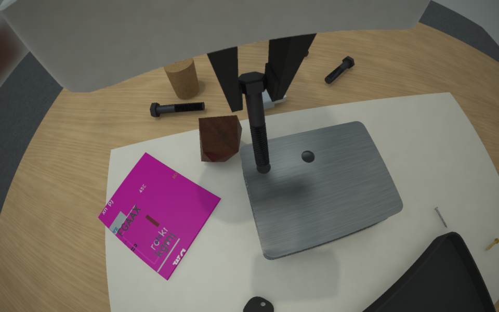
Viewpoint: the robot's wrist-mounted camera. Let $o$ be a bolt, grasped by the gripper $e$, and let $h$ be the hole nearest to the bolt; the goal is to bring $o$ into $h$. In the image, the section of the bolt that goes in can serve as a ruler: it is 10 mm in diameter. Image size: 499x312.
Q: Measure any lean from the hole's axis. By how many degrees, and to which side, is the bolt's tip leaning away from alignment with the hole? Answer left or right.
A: 6 degrees, right

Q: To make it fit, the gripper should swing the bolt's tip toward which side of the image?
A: Left

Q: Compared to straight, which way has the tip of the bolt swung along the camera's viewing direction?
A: Toward the camera
